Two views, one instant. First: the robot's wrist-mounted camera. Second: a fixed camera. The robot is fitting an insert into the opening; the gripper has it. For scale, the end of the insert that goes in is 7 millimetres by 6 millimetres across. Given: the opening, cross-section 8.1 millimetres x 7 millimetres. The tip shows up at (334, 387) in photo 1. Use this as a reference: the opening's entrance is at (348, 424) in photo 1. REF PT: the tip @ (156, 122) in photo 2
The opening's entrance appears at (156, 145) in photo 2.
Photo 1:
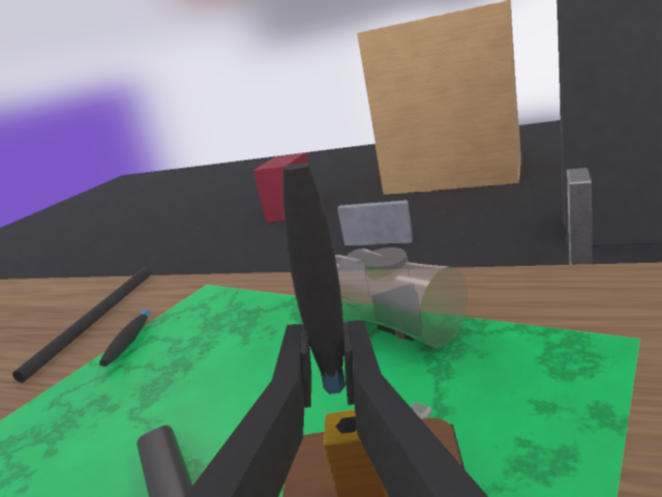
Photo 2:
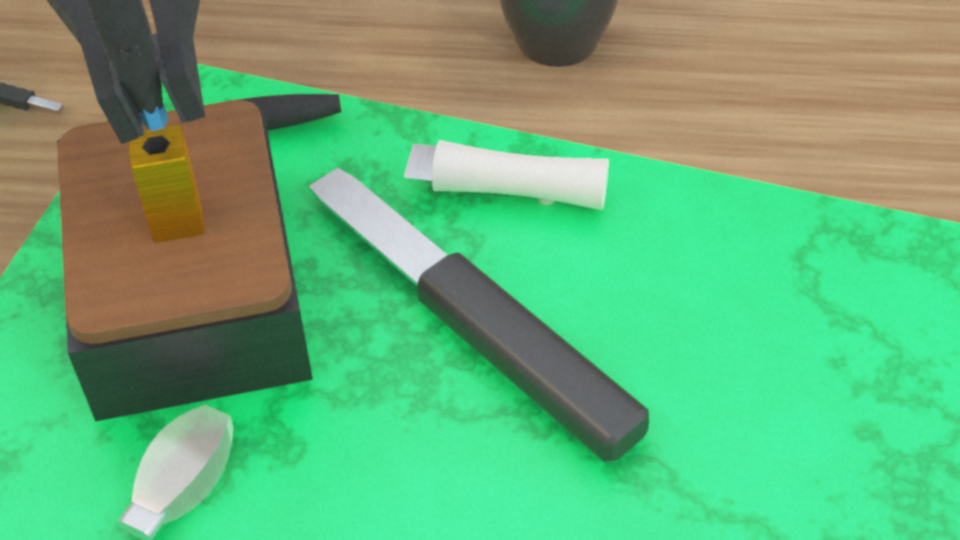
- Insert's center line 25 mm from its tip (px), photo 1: (322, 316)
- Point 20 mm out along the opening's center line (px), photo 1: (335, 371)
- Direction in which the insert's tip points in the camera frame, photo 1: [0.15, 0.92, 0.37]
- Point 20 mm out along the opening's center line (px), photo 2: (141, 92)
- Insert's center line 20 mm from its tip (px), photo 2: (137, 67)
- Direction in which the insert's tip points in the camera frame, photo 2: [0.07, 0.63, 0.78]
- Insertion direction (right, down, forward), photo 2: [0.02, 0.64, 0.77]
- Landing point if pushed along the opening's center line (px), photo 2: (164, 152)
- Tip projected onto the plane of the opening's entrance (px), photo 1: (341, 418)
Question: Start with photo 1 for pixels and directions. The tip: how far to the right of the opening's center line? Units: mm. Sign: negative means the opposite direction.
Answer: -1.4
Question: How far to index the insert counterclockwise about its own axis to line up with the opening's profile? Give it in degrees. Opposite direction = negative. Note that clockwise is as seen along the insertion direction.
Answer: -3
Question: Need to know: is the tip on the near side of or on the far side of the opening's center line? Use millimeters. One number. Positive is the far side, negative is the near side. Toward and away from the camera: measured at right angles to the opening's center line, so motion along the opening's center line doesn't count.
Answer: 3.8
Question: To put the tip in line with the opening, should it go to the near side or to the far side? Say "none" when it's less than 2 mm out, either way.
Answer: Near side
